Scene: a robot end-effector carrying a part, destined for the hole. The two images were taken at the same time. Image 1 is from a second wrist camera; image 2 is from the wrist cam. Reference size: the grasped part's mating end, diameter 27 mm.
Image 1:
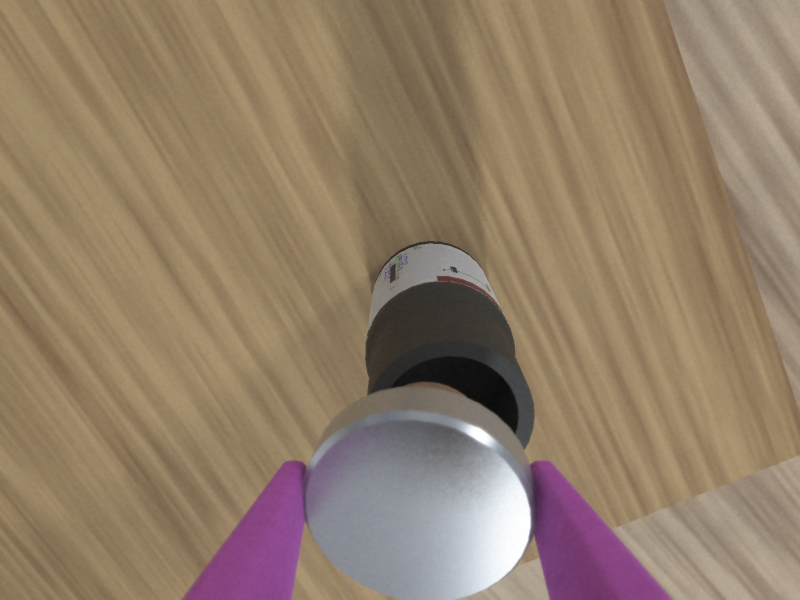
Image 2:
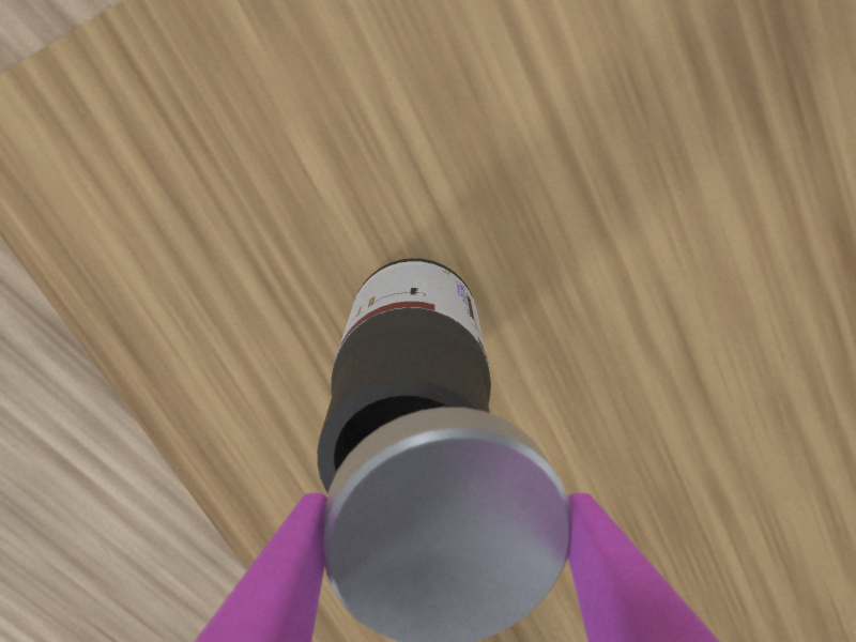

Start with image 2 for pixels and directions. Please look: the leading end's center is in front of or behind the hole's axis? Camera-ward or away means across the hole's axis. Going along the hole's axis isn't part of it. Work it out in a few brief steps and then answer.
Image 2: leading end at (430, 465), hole at (407, 461)
Image 1: leading end at (428, 430), hole at (449, 419)
Let g be the gap along the axis, d the offset away from image 2's camera, and s the offset to the right in image 2
s ≈ 4.3 mm
In image 2 it looks 0.6 mm out along the axis: 0.53 g + 0.85 d - 0.03 s = 0.6
In image 1 it looks 1.5 mm out along the axis: 0.49 g - 0.86 d - 0.16 s = 1.5
Solving: g = 2.9 mm, d = -0.9 mm
So: in front
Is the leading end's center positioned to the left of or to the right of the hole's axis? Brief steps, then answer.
Leading end at (430, 465), hole at (407, 461)
Gap along the axis ≈ 2.8 mm
Pushed straight in, it lands at (430, 457)
Its miss has a component of 23.2 px to the right
Scale that way ≈ 5.33 px/mm
Offset = 23.2 / 5.33 = 4.4 mm
So: right
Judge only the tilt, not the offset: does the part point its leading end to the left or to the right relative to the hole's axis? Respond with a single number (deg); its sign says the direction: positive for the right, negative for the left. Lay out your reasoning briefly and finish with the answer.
Leading end at (430, 465)
20 mm back along its center line: (447, 529)
If it were straight, that would be at (430, 536)
The difference has a component of 16.2 px to the right
At about 6.47 px/mm, that's 16.2 / 6.47 = 2.5 mm
Its tail end leans asin(2.5 / 20) = 7° that way, so its leading end points to the left
So: -7
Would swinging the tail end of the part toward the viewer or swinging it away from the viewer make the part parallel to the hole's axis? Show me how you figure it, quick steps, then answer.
If it were straight, the part would be seen about 33° from end-on
It's seen about 30° from end-on
Its tail end leans 33 - 30 = 3° toward the viewer, so its leading end points away from the viewer
So: away
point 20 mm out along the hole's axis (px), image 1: (458, 478)
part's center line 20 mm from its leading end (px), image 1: (418, 497)
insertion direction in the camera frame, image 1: [0.00, -0.31, 0.95]
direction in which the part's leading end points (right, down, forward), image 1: [0.13, -0.36, 0.92]
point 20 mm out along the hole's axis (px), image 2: (403, 529)
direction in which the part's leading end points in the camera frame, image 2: [-0.13, -0.29, 0.95]
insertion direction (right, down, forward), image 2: [0.00, -0.34, 0.94]
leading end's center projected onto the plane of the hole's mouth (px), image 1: (427, 423)
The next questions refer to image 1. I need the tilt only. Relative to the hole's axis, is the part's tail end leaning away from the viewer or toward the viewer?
away
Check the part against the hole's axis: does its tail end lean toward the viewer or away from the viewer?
away
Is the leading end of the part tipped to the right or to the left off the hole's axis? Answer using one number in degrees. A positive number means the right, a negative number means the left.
8
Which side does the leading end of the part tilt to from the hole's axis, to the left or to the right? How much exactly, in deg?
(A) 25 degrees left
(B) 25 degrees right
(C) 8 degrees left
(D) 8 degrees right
D
